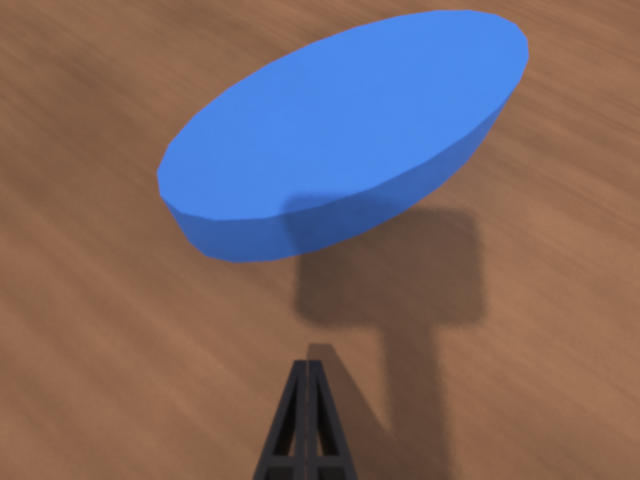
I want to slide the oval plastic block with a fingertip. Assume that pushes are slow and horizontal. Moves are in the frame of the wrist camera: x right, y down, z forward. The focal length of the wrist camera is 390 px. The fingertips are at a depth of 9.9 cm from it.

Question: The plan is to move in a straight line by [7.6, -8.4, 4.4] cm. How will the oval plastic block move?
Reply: It slides along with almost no turn.

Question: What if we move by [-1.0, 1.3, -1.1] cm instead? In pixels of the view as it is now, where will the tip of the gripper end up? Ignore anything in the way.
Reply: [261, 457]
